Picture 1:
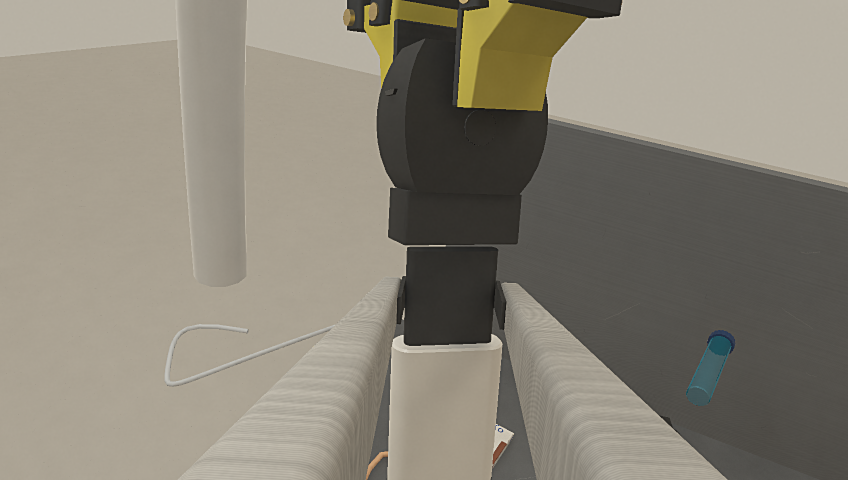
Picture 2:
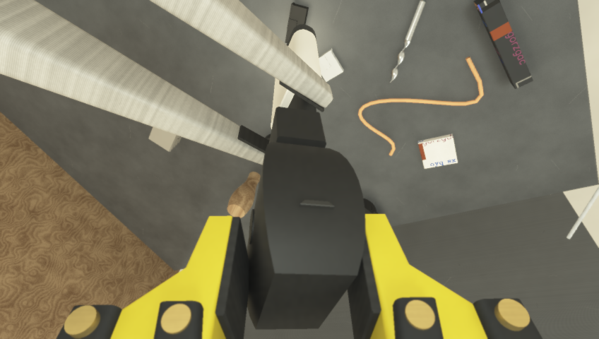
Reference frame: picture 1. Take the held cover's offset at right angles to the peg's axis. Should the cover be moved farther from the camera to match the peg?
Yes
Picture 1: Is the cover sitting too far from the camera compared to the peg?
No
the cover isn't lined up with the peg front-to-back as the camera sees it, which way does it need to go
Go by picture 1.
back, away from the camera
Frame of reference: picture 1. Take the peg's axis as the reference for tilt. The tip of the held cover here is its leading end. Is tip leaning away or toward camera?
toward
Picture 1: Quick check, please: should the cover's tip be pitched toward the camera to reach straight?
No
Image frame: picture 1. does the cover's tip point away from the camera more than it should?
no
